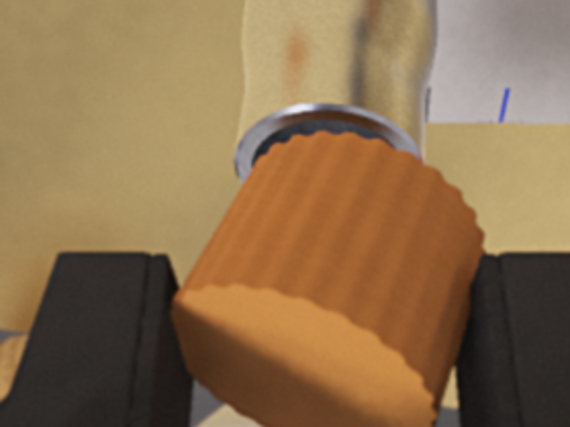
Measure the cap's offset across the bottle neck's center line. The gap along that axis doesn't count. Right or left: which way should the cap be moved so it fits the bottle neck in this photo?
left
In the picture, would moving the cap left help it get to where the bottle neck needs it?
Yes
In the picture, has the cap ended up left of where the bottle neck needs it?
No
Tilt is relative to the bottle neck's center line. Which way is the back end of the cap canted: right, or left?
It's canted left.
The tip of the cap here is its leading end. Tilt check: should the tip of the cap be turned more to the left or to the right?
left
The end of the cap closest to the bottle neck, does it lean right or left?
It leans right.
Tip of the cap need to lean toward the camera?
Yes
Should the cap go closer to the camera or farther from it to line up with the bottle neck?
Farther
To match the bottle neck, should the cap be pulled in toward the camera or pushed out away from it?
Pushed out
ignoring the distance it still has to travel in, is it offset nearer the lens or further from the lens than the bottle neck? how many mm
nearer the lens, 5.3 mm
